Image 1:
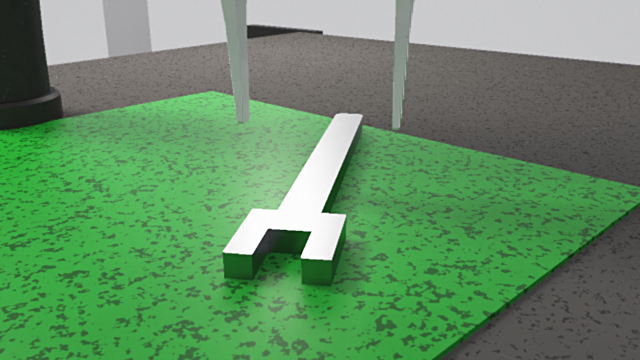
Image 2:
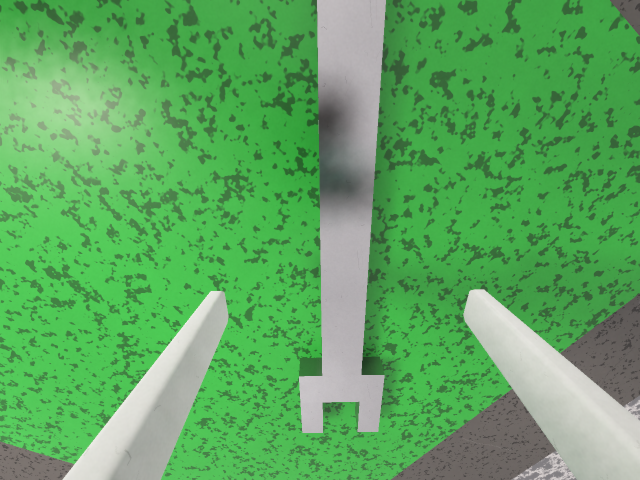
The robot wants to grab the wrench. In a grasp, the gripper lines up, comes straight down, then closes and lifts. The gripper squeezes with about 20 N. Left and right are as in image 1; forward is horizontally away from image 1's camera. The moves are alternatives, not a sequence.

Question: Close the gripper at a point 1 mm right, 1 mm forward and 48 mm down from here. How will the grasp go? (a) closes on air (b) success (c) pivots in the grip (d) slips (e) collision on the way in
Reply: e

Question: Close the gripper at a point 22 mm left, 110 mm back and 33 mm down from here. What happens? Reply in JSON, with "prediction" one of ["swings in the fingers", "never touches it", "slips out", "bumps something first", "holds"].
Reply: {"prediction": "swings in the fingers"}

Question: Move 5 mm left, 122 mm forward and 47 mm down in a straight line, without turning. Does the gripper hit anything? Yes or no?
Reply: Yes
